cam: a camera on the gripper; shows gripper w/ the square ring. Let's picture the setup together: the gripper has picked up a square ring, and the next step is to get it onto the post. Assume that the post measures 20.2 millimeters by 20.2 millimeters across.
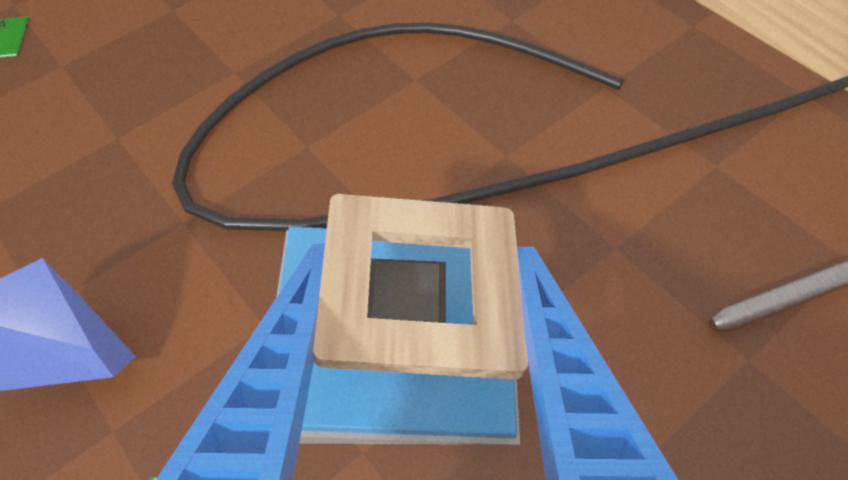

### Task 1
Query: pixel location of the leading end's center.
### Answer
x=420, y=285
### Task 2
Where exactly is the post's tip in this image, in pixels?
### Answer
x=406, y=290
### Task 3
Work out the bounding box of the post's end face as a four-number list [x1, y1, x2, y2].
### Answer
[371, 261, 438, 320]
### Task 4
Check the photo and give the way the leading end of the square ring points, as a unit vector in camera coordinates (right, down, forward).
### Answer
[-0.12, 0.61, 0.78]
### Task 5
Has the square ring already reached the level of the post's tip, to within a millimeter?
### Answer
no
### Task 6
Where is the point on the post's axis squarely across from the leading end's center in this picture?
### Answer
x=407, y=277
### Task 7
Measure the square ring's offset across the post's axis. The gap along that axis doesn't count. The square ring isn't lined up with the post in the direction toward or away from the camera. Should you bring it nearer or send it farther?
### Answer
Farther
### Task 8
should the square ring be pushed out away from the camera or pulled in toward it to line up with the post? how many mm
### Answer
pushed out away from the camera, 2.0 mm
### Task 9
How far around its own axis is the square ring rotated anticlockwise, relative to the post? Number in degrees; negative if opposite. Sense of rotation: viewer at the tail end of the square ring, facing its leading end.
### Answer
0
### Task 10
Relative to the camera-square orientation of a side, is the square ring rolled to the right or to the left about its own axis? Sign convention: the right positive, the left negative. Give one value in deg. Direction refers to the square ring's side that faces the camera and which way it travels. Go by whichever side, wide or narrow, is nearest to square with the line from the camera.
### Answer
9
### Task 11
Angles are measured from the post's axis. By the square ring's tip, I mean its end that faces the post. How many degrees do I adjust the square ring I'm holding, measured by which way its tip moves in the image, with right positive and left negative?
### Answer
3°
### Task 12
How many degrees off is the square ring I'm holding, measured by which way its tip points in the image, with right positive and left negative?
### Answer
-3°
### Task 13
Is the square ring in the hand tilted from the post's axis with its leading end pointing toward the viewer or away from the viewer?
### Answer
toward
